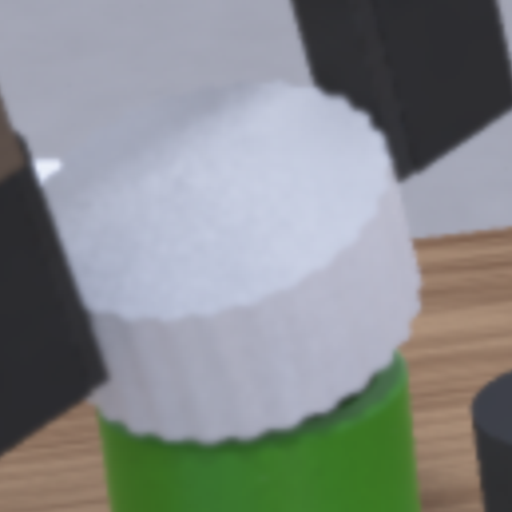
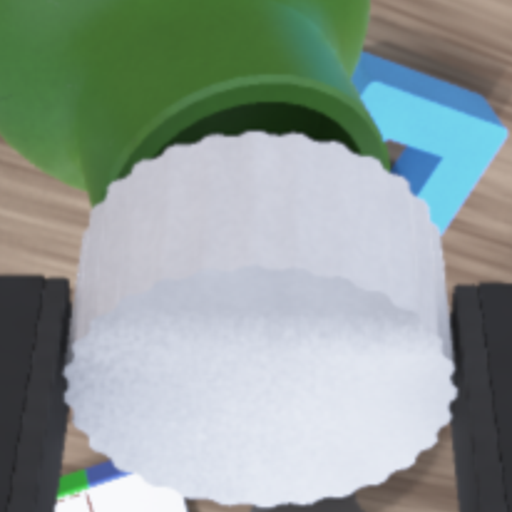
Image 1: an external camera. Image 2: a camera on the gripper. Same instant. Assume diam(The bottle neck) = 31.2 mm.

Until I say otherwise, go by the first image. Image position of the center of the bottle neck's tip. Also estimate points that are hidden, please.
(251, 377)
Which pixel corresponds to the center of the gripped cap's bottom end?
(245, 316)
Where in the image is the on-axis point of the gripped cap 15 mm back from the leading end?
(208, 200)
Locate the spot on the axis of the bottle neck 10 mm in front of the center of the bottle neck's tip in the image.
(241, 286)
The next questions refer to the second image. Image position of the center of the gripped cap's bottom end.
(261, 259)
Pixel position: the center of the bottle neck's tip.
(249, 206)
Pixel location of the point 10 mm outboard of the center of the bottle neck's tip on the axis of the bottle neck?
(275, 269)
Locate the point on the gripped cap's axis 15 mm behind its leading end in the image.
(259, 389)
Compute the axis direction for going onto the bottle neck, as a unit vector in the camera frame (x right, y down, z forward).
[-0.26, -0.44, 0.86]
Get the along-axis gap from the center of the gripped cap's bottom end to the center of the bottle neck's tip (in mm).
7.2 mm
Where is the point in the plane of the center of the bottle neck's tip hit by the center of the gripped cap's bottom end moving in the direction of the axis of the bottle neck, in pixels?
(243, 215)
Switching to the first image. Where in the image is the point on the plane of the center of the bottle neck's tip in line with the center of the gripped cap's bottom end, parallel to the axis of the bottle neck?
(252, 382)
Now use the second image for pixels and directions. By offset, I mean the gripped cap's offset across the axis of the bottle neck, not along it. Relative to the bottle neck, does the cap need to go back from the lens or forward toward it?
Forward toward the lens, 0.8 mm.
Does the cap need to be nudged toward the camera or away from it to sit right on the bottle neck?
Toward it
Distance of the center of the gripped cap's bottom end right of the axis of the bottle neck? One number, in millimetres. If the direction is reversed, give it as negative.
-0.9
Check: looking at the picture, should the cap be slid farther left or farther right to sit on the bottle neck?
Farther right
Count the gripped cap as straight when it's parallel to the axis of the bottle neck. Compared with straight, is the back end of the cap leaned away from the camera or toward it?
Away from the camera
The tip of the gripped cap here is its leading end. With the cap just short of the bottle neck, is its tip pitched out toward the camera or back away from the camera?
Out toward the camera
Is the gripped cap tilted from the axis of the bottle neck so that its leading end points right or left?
right
